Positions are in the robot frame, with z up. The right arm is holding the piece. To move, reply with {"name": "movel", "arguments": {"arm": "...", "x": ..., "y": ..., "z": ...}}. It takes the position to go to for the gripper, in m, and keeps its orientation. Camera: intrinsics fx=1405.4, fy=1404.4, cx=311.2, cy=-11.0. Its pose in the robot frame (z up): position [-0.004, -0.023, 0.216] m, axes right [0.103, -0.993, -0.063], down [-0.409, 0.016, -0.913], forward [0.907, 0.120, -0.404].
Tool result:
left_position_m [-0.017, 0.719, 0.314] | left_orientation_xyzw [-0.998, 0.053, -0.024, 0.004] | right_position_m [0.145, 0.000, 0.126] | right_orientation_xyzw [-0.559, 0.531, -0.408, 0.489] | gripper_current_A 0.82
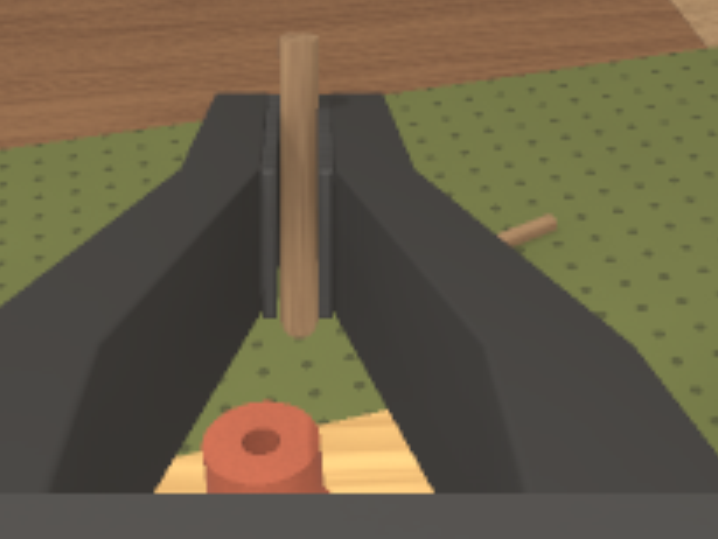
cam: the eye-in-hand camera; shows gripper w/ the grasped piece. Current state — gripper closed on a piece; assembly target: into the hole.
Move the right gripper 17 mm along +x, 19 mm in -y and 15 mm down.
{"name": "movel", "arguments": {"arm": "right", "x": 0.162, "y": -0.019, "z": 0.111}}

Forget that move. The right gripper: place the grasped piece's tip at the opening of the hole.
{"name": "movel", "arguments": {"arm": "right", "x": 0.145, "y": 0.006, "z": 0.109}}
